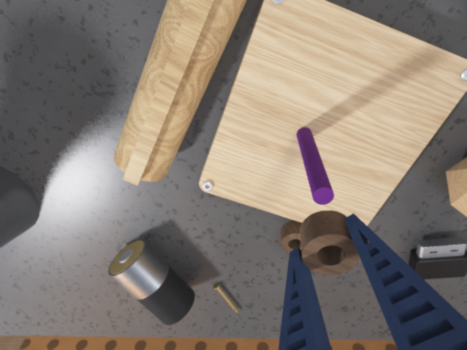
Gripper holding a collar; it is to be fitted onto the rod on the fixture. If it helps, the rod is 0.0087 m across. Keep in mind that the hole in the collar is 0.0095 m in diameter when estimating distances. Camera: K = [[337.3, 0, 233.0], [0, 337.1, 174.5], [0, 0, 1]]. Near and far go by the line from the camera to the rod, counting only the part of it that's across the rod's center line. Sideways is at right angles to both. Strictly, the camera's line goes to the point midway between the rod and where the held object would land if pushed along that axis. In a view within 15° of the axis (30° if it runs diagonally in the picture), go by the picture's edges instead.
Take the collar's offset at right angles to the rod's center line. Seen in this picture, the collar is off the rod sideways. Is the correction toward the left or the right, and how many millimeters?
Toward the right, 2.7 mm

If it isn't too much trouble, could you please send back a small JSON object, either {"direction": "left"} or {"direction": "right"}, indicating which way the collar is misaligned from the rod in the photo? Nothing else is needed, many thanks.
{"direction": "left"}

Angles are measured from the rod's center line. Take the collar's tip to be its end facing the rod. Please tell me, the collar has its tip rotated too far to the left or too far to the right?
Too far to the right.

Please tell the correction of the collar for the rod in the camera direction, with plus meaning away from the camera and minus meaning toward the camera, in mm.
-3.6 mm

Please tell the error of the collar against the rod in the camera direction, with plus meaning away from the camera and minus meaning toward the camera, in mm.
+3.6 mm

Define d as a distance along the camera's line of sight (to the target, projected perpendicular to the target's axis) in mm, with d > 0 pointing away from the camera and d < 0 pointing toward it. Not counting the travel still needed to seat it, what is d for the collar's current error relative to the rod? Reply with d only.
3.6
